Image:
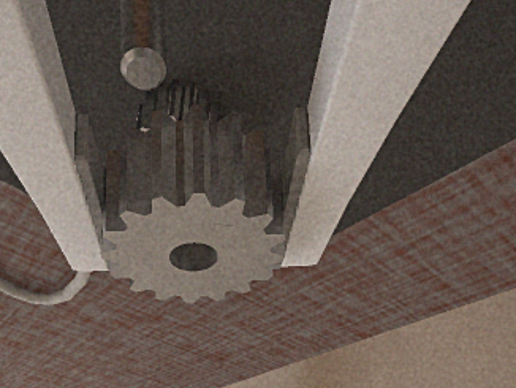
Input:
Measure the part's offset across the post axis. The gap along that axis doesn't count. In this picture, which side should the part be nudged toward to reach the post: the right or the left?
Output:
It should be nudged toward the left.

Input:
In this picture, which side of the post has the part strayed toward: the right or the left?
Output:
It has strayed toward the right.

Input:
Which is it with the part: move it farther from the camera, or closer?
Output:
Move it closer to the camera, 1 mm.
